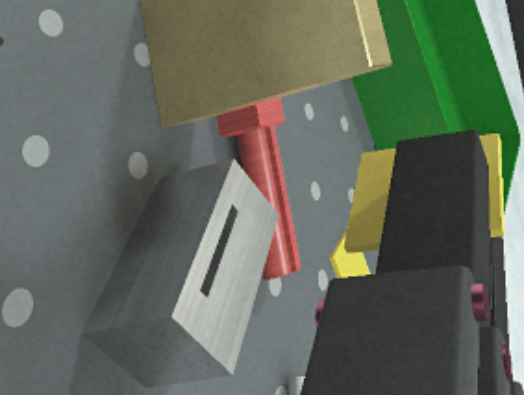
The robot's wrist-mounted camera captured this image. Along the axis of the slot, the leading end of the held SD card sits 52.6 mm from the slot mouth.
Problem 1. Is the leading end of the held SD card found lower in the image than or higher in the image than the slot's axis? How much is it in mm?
4.0 mm higher
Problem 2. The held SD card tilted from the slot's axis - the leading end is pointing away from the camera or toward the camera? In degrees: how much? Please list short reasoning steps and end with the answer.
Leading end at (354, 199)
30 mm back along its center line: (491, 181)
If it were straight, that would be at (486, 169)
The difference has a component of 3.6 px away from the camera
At about 1.24 px/mm, that's 3.6 / 1.24 = 2.9 mm
Its back end leans asin(2.9 / 30) = 6° that way, so its leading end points toward the camera
Final answer: 6 degrees toward
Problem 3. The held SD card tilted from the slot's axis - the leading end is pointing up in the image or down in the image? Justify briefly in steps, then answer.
Leading end at (354, 199)
30 mm back along its center line: (491, 181)
If it were straight, that would be at (486, 169)
The difference has a component of 12.8 px down in the image
At about 5.25 px/mm, that's 12.8 / 5.25 = 2.4 mm
Its back end leans asin(2.4 / 30) = 5° that way, so its leading end points up in the image
Final answer: up
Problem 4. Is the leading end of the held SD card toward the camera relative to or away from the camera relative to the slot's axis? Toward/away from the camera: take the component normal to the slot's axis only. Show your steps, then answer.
Leading end at (354, 199), slot at (220, 248)
Gap along the axis ≈ 52.6 mm
Pushed straight in, it lands at (156, 244)
Its miss has a component of 63.6 px toward the camera
Scale that way ≈ 2.7 px/mm
Offset = 63.6 / 2.7 = 23.6 mm
Final answer: toward
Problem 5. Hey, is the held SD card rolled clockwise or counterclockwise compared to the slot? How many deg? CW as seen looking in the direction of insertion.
1 degree clockwise
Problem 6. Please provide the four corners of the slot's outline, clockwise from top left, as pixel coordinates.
(232, 203), (238, 211), (207, 298), (199, 290)
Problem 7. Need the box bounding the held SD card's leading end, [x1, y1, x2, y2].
[343, 153, 364, 253]
